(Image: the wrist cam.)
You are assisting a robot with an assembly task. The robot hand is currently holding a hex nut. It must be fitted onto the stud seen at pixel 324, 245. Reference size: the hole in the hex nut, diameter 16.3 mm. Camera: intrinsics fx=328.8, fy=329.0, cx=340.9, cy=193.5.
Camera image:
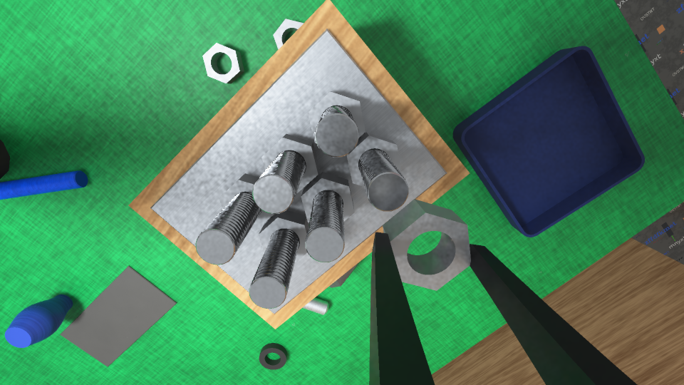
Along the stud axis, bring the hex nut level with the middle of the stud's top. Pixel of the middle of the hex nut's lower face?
[416, 229]
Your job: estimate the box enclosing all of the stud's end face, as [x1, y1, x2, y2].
[306, 228, 343, 261]
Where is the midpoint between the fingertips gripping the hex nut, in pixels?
[426, 245]
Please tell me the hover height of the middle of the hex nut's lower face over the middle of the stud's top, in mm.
5.6 mm
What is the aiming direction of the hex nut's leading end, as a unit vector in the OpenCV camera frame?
[-0.06, -0.31, 0.95]
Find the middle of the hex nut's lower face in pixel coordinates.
[419, 235]
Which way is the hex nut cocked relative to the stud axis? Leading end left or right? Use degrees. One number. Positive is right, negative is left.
-2
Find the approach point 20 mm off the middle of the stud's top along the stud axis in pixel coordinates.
[322, 272]
